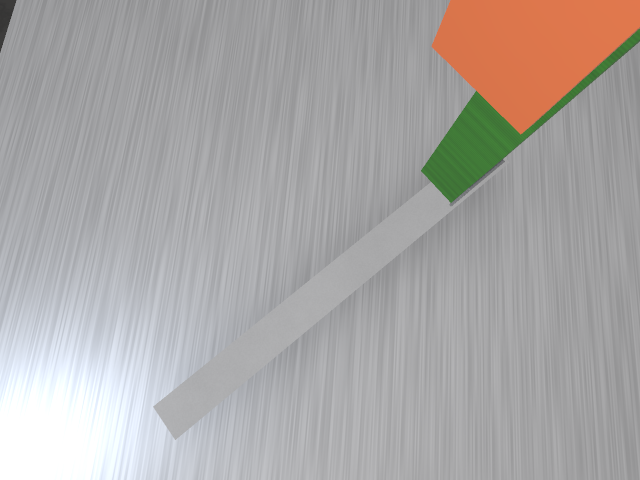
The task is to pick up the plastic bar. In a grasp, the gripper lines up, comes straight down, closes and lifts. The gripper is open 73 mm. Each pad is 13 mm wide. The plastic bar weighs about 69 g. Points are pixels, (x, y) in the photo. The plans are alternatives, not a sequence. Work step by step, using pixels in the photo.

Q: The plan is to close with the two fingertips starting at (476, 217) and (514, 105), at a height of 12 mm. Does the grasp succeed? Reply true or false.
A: Way in: clear.
The fingers overlap it by 8 mm from their tips.
They only catch its edge, so the first finger pushes it aside.
Answer: false

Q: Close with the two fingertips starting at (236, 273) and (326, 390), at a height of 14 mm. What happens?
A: Way in: clear.
The fingers overlap it by 5 mm from their tips.
Width at the pads: 17 mm
Once gripped, the pads press on it head-on.
Weight: about 69 g
Center of mass: (342, 278), 41 mm horizontally from the middle of where it's gripped
The pads can hold that.
Answer: It's held firmly, and lifts cleanly.

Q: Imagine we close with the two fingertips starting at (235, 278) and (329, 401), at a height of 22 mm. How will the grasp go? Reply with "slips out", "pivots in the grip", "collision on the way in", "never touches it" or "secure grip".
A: Way in: clear.
Between the pads: nothing. They close 2 mm short of it.
Answer: never touches it

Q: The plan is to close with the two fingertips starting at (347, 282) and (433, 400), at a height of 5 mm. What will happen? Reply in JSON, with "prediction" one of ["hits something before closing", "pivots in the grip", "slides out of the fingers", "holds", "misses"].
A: Way in: a finger hits the plastic bar at (338, 286).
Answer: {"prediction": "hits something before closing"}

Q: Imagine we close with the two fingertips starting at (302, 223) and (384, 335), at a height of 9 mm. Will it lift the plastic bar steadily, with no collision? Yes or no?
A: Way in: clear.
The fingers overlap it by 10 mm from their tips.
Width at the pads: 18 mm
Once gripped, the pads press on it head-on.
Weight: about 69 g
Center of mass: (342, 278), 0 mm horizontally from the middle of where it's gripped
The pads can hold that.
Answer: Yes
